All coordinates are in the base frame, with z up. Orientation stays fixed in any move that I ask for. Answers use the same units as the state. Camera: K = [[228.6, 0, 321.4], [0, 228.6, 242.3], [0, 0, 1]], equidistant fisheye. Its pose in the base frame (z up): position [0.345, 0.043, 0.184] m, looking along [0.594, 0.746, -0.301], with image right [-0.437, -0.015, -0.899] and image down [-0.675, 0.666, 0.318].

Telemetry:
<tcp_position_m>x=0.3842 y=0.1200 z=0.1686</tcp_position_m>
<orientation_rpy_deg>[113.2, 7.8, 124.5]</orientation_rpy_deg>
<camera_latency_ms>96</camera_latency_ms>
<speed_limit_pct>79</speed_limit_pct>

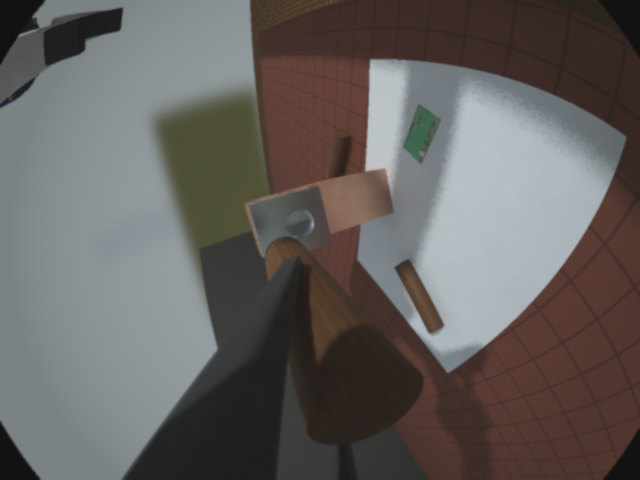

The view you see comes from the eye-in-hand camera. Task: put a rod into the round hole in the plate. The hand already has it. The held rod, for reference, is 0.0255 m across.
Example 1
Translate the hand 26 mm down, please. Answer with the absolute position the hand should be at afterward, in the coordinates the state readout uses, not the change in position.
x=0.3842 y=0.1200 z=0.1426
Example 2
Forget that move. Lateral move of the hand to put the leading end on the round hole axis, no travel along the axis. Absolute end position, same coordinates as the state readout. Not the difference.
x=0.3841 y=0.1201 z=0.1331
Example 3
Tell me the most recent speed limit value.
79%
